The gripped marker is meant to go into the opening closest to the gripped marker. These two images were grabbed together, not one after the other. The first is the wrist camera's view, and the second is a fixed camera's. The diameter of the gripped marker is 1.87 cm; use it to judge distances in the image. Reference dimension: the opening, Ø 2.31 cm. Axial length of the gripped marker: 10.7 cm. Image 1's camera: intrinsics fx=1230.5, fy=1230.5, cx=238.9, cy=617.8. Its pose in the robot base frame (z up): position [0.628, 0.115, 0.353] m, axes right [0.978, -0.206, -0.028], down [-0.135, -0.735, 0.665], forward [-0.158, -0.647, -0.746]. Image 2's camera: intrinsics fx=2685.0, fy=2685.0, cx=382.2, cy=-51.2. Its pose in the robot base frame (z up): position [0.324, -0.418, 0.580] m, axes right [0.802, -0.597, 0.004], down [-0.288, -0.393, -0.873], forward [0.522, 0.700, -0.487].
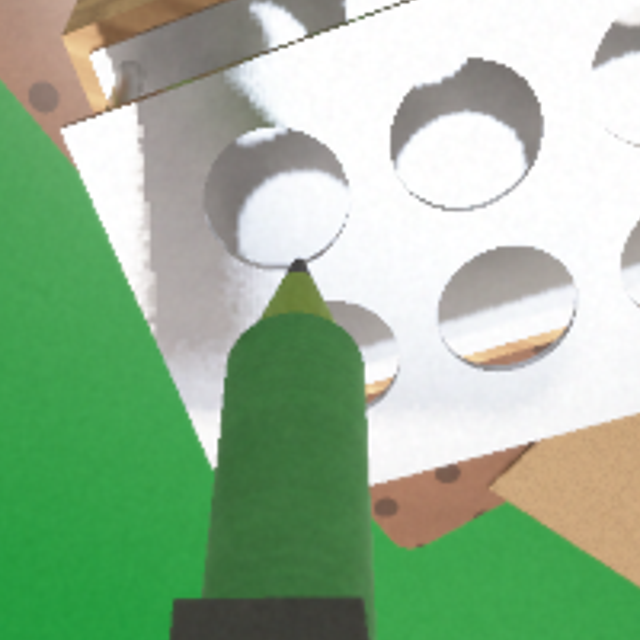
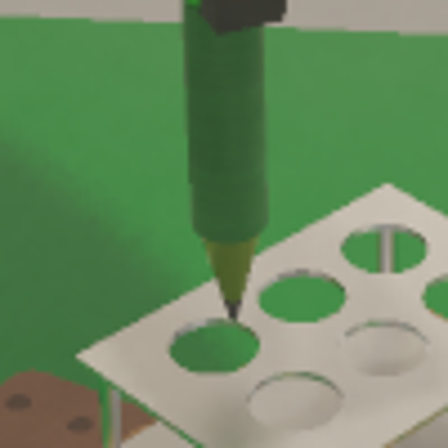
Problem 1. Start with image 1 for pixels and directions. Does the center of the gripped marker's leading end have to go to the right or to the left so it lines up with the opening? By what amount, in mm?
3 mm left

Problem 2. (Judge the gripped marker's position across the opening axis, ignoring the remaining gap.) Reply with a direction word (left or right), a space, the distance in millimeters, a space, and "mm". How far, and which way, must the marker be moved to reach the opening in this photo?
left 3 mm
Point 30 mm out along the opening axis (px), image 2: (210, 248)
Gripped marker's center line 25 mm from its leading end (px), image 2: (230, 238)
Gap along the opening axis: 11 mm
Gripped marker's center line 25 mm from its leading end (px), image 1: (296, 351)

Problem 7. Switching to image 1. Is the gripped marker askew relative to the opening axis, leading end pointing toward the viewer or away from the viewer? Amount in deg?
2° toward

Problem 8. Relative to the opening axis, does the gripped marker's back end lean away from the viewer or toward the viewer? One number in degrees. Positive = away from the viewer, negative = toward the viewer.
2
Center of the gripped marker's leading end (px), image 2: (233, 318)
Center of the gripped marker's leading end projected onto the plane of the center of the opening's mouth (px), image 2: (234, 354)
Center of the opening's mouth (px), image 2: (214, 346)
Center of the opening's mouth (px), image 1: (276, 201)
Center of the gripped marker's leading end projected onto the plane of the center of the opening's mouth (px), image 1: (298, 232)
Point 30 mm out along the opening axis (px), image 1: (275, 291)

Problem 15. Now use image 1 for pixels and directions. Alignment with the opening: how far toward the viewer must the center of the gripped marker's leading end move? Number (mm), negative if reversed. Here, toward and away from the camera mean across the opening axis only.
5
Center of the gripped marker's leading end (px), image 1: (298, 263)

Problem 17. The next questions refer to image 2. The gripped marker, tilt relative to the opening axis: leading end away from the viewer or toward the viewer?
Away
